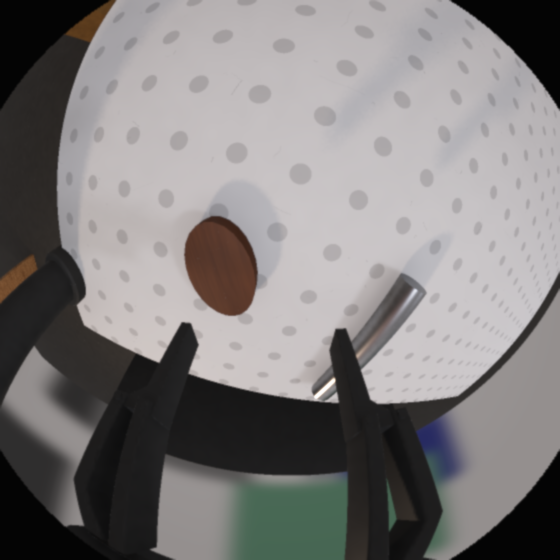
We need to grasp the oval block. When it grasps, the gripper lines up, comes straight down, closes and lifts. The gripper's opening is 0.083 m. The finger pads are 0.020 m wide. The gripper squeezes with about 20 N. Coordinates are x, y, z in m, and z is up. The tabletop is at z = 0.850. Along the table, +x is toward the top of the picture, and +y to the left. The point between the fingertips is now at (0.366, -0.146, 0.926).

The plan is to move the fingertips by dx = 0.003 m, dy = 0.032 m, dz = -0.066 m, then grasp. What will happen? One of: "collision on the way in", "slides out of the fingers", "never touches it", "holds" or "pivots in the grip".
holds

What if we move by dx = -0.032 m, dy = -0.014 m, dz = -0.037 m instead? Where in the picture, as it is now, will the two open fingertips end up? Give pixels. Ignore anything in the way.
(234, 329) and (334, 331)

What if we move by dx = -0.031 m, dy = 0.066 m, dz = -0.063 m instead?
(166, 305) and (243, 310)
